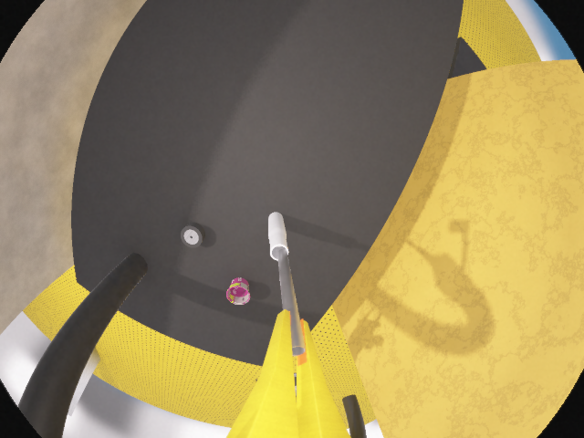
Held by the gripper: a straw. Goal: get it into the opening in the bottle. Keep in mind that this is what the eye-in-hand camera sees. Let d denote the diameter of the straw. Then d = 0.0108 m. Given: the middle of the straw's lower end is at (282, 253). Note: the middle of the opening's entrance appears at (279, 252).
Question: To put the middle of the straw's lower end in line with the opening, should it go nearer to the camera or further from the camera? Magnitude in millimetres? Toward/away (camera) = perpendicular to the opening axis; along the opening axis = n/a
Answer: Nearer, 1.3 mm
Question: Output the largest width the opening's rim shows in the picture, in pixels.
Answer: 15 px
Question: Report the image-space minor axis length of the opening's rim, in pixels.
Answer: 13 px
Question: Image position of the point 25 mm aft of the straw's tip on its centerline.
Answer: (284, 265)
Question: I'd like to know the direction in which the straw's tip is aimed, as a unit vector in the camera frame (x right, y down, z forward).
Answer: [-0.09, -0.32, 0.94]
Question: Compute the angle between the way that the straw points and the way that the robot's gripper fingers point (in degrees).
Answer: 5 degrees
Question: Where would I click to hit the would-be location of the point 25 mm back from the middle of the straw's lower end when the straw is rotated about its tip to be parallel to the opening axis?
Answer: (284, 265)
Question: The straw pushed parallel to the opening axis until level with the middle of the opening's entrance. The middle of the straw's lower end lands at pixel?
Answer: (282, 253)
